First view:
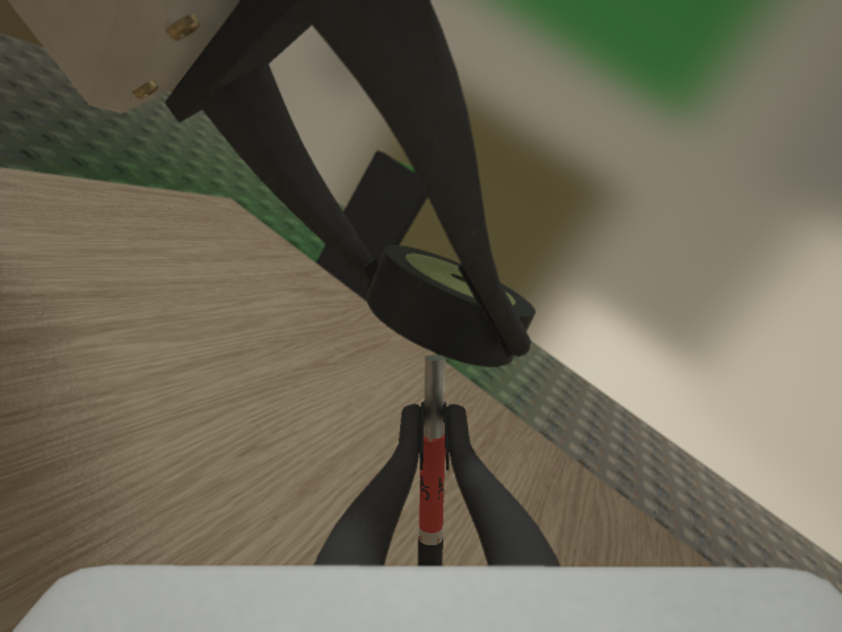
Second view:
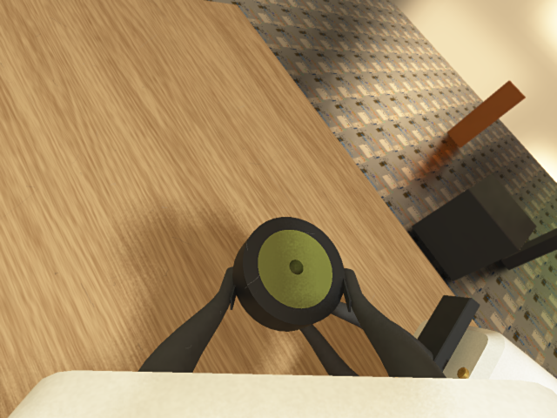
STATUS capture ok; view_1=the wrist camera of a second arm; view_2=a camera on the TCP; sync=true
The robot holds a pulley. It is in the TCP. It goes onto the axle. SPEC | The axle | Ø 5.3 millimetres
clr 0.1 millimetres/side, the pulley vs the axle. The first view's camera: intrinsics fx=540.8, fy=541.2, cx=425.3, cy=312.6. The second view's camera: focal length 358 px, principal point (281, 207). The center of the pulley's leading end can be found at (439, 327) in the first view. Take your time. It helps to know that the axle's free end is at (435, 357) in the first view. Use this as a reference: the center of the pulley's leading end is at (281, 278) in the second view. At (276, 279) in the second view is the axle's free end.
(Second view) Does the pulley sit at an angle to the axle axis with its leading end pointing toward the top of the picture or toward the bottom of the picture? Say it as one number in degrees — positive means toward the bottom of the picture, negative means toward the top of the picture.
13
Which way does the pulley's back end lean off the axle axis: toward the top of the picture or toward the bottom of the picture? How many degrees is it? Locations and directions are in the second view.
up, 13°
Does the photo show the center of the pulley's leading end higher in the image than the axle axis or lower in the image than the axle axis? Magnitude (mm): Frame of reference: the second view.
0 mm
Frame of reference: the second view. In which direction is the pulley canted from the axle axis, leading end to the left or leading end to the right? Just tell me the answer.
left
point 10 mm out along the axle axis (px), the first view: (435, 320)
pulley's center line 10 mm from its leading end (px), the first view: (454, 292)
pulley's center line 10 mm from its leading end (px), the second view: (292, 270)
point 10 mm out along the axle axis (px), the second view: (278, 278)
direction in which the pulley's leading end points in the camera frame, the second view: [-0.38, 0.45, 0.81]
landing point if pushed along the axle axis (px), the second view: (279, 279)
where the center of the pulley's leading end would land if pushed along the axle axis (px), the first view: (438, 359)
